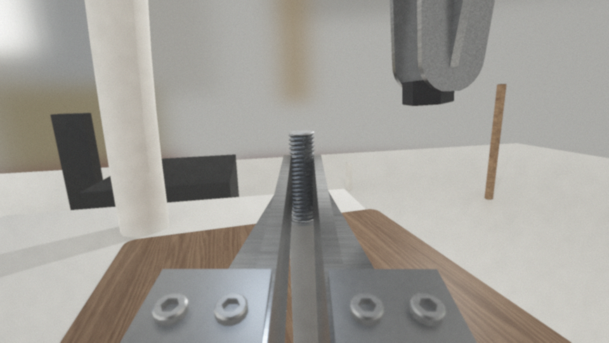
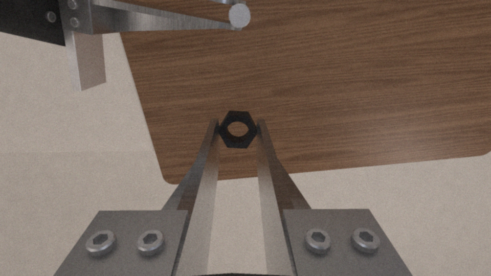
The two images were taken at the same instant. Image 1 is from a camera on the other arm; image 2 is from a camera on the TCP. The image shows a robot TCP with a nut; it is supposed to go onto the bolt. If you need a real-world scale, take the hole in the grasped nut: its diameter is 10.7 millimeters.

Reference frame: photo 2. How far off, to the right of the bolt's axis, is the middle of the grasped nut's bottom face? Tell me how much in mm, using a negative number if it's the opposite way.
-1.2

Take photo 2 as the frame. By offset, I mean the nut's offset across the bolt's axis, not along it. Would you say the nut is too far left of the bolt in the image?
Yes

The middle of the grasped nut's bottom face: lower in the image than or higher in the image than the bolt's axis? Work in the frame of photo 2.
Lower

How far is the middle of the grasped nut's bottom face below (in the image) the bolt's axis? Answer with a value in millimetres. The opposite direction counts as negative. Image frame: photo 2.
49.1

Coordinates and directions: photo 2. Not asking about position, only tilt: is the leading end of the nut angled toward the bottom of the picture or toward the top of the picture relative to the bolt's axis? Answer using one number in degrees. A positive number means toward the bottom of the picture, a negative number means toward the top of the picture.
4.6

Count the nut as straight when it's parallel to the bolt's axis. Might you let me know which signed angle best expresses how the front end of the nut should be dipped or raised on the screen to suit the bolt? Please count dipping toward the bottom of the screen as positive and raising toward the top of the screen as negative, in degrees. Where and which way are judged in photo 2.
-4.6°
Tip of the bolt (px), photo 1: x=301, y=131
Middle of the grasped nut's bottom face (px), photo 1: x=427, y=103
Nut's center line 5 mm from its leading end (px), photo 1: x=427, y=89
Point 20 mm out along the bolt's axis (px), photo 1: x=299, y=74
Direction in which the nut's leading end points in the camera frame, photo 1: [0.10, 0.96, 0.27]
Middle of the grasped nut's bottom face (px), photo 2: x=238, y=126
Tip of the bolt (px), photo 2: x=239, y=15
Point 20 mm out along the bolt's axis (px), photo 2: x=239, y=16
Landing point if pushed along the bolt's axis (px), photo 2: x=238, y=119
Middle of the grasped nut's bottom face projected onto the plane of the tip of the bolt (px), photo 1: x=425, y=126

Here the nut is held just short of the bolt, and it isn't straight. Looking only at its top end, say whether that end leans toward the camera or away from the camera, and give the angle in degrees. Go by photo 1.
Toward the camera, 3.1°

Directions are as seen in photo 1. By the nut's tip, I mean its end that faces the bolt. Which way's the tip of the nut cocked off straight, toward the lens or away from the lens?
Away
